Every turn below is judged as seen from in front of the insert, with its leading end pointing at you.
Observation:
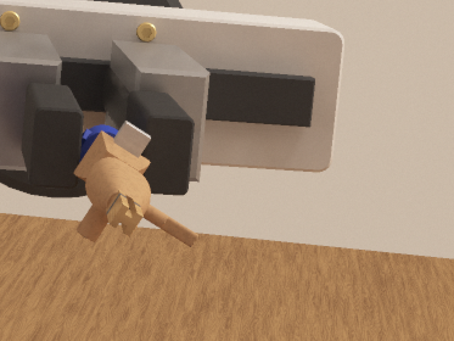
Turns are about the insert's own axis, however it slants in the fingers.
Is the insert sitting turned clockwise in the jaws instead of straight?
Yes
